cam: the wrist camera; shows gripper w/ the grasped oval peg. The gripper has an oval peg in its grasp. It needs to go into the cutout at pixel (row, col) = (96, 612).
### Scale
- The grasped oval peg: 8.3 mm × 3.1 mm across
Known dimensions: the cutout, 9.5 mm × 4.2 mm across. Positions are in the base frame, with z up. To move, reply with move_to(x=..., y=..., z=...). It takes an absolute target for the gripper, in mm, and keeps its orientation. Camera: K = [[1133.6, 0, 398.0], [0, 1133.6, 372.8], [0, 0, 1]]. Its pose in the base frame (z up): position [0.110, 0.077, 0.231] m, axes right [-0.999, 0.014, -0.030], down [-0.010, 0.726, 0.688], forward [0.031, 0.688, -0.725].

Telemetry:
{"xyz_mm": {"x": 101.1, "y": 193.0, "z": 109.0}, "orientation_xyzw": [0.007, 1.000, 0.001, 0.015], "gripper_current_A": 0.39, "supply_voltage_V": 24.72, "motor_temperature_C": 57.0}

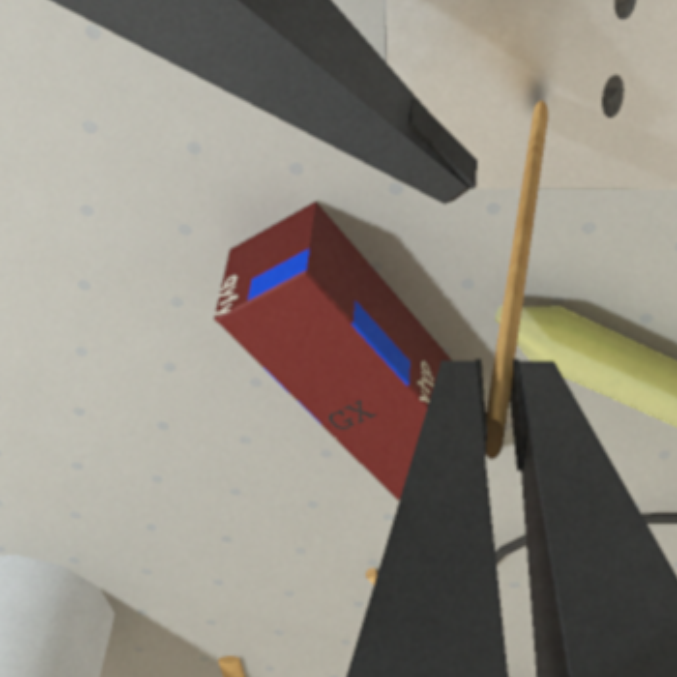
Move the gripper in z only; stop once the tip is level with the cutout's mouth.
move_to(x=101.1, y=193.0, z=104.8)
